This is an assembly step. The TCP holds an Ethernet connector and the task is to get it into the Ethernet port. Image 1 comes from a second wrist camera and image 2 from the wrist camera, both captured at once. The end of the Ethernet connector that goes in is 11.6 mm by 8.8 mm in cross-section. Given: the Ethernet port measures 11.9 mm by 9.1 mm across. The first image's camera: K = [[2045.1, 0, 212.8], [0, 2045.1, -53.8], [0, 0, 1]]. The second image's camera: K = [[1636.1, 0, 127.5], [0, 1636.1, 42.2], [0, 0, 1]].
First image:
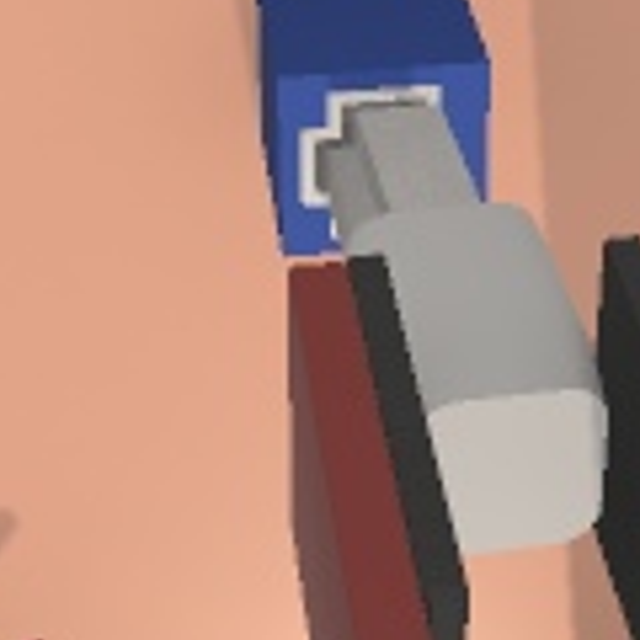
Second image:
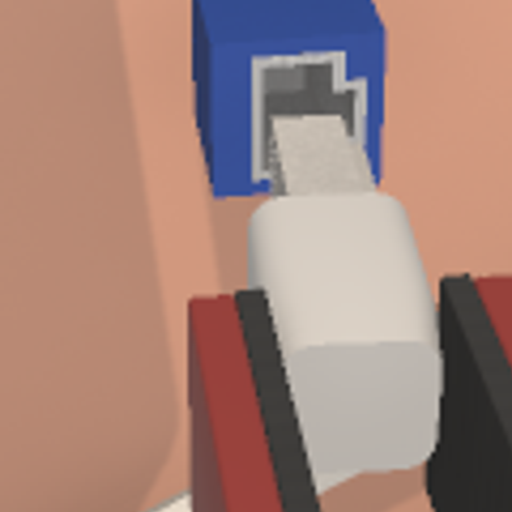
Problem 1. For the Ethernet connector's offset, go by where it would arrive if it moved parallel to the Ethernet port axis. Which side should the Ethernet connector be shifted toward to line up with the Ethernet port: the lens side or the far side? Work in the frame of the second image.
the lens side
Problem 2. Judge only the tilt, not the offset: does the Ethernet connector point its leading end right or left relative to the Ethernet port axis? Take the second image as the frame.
right
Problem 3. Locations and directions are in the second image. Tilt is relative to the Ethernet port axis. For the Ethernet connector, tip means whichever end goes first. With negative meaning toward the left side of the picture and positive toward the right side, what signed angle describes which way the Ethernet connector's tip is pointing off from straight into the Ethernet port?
+3°
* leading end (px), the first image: [395, 167]
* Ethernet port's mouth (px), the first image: [384, 161]
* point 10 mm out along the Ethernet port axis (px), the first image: [404, 235]
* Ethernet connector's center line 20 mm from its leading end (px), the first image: [455, 328]
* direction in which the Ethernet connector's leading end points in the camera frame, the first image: [-0.13, -0.47, 0.87]
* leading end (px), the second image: [304, 166]
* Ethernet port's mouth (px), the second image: [297, 117]
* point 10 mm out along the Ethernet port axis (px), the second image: [316, 172]
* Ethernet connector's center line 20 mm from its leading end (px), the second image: [333, 293]
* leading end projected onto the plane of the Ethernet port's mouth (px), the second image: [296, 140]
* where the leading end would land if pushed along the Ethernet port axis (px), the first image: [386, 134]
